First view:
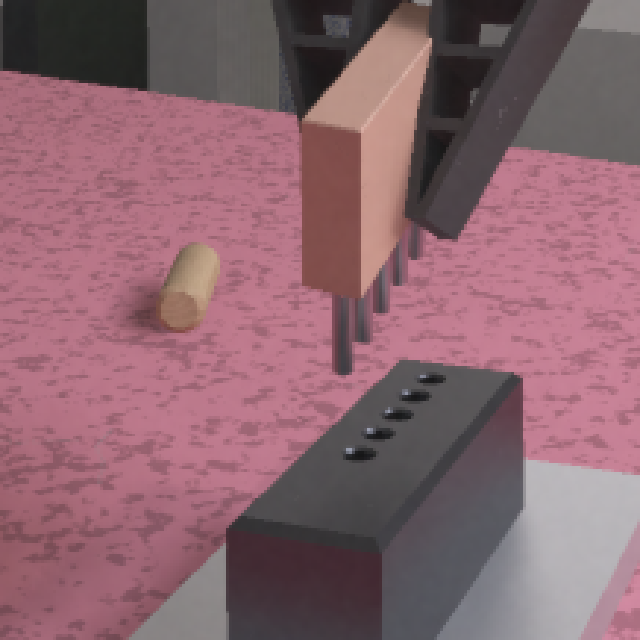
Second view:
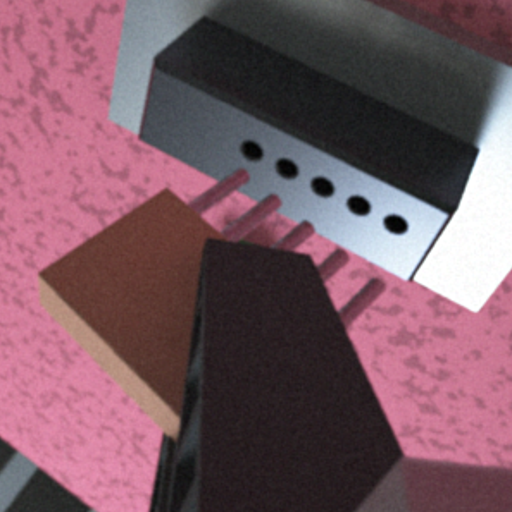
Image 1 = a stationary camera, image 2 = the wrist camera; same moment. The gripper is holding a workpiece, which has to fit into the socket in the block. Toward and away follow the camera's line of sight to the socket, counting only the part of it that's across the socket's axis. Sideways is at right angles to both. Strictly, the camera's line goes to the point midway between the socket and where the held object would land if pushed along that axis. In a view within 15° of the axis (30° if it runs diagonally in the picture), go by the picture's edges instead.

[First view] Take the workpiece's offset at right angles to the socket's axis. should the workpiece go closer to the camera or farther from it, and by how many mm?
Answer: closer to the camera, 3.0 mm

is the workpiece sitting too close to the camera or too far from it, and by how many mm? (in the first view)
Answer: too far from the camera, 3.0 mm

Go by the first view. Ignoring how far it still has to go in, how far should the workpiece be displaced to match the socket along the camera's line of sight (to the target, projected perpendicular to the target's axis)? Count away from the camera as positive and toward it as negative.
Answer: -3.0 mm

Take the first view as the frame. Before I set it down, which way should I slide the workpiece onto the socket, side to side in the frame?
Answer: Right

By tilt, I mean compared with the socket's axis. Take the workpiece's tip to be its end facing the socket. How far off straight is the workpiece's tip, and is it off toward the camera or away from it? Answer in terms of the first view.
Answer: 17°, away from the camera

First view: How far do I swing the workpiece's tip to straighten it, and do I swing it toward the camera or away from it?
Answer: 17°, toward the camera

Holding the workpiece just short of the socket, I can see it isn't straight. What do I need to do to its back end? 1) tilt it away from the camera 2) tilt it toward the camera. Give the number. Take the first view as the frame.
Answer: 1
